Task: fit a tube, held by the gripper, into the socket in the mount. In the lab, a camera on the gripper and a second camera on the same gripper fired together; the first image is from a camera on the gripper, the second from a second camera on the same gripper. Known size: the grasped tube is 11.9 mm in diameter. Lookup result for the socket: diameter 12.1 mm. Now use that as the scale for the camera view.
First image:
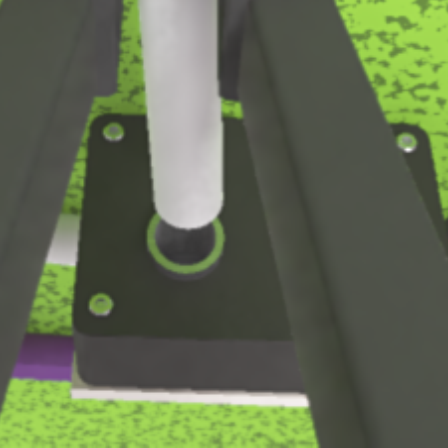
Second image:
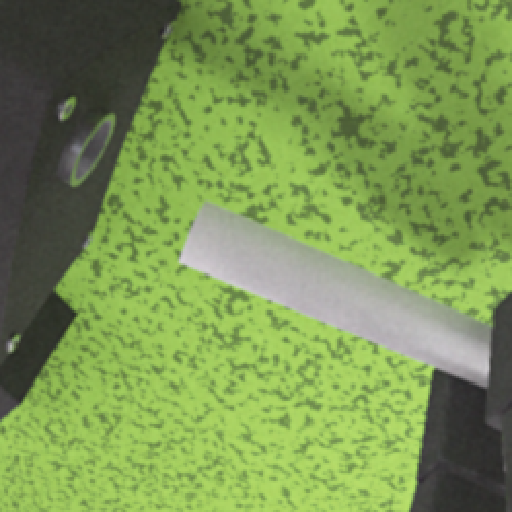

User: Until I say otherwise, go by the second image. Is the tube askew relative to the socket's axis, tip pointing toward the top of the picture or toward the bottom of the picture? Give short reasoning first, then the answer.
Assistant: Tip at (192, 231)
50 mm back along its center line: (436, 334)
If it were straight, that would be at (425, 361)
The difference has a component of 28.7 px toward the top of the picture
At about 5.21 px/mm, that's 28.7 / 5.21 = 5.5 mm
Its back end leans asin(5.5 / 50) = 6° that way, so its tip points toward the bottom of the picture
=> Down
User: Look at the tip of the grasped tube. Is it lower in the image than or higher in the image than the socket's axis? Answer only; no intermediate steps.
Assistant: Lower
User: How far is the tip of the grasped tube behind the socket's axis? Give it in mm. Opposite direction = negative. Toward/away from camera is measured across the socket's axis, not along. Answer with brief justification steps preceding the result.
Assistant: The second image: tip at (192, 231), socket at (93, 150)
The first image: tip at (188, 198), socket at (185, 236)
Let g be the gap along the axis, d the offset away from the second image's camera, and s the offset downward in the second image
s ≈ 3.6 mm
In the second image it looks 22.8 mm out along the axis: 0.97 g + 0.26 d = 22.8
In the first image it looks 0.1 mm across the axis (right is positive): 0.62 d + 0.78 s = 0.1
Solving: g = 24.7 mm, d = -4.4 mm
=> -4.4
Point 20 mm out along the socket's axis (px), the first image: (188, 183)
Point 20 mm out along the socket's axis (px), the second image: (181, 201)
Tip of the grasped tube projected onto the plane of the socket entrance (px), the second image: (77, 165)
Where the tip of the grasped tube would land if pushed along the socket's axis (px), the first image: (184, 264)
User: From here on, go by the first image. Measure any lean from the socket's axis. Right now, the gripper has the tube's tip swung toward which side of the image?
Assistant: Right
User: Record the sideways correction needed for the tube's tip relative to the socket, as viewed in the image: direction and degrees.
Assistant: Left, 4°
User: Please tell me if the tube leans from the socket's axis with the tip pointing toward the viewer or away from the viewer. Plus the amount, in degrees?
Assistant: 5 degrees toward
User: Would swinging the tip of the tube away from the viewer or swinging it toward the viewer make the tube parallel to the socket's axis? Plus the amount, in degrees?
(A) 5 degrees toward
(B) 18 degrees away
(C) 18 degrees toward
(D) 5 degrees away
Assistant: D
